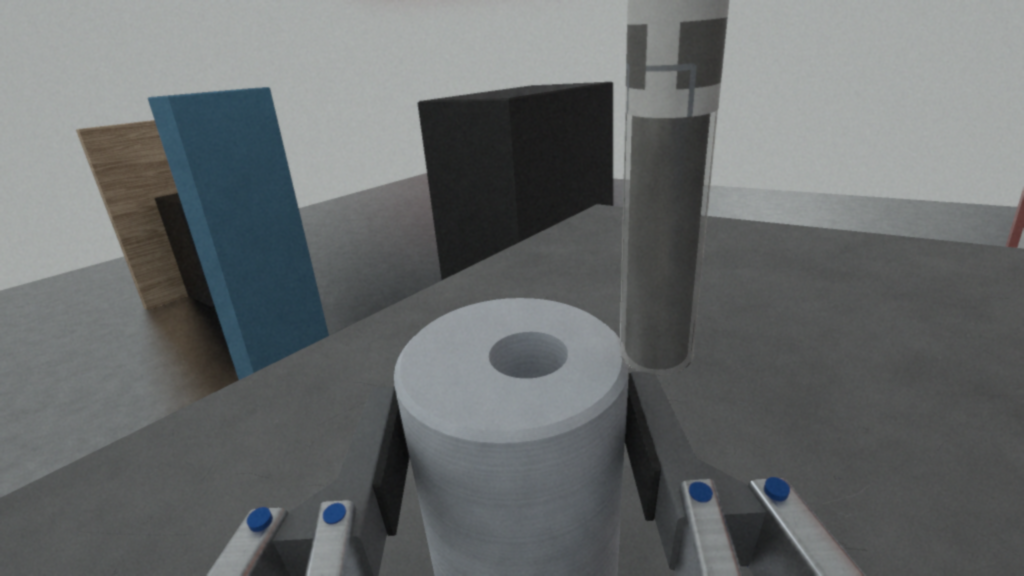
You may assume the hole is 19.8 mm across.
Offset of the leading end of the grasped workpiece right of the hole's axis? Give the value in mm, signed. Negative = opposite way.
30

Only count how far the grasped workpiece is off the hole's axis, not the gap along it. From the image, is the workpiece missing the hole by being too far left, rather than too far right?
No

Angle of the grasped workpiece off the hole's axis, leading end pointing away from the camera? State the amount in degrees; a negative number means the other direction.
-1

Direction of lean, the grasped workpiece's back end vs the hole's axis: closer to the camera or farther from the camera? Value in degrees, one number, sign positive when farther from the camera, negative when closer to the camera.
1

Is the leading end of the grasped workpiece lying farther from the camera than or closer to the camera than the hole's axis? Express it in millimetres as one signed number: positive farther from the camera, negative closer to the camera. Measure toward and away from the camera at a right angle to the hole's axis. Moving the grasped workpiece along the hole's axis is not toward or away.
-6

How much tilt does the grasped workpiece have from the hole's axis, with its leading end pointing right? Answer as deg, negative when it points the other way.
1
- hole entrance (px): (528,353)
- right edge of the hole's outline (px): (568,354)
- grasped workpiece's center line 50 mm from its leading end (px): (669,130)
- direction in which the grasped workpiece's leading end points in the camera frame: [0.07, 0.88, 0.46]
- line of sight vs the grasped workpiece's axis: 55°
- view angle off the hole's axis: 54°
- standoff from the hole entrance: 5 mm
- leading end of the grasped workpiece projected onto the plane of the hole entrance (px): (654,372)
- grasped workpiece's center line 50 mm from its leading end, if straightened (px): (674,131)
